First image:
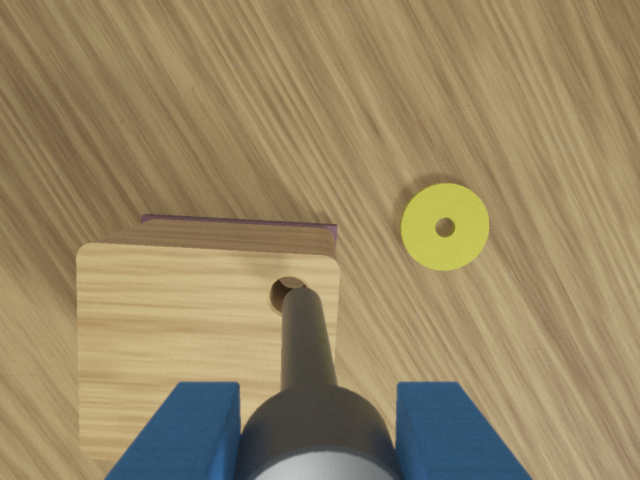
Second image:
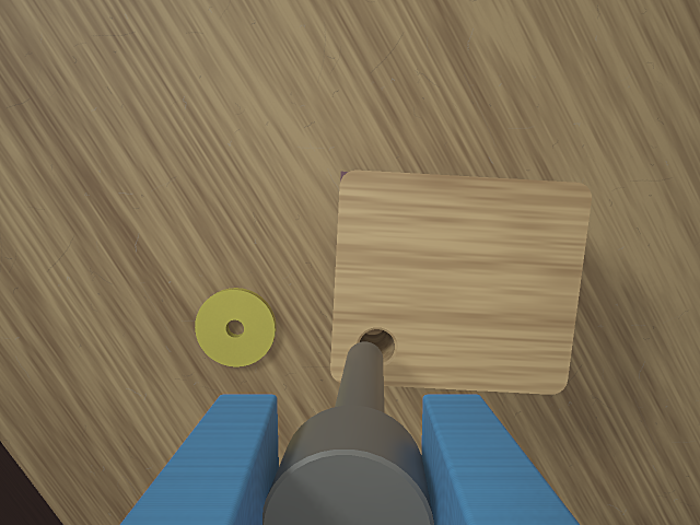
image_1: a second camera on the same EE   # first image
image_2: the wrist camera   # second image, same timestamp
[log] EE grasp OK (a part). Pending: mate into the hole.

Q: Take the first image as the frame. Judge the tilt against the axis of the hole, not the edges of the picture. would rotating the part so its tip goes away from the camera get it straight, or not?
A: yes
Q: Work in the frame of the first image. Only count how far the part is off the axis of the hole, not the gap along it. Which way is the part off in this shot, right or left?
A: It's off to the right.
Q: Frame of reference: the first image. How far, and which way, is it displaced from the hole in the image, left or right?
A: 4 mm right
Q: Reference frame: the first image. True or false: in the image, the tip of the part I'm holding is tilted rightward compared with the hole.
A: False
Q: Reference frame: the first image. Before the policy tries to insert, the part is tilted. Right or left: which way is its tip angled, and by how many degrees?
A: Left, 4.1 degrees
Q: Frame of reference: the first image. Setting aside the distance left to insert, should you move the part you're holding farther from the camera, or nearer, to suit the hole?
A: Farther
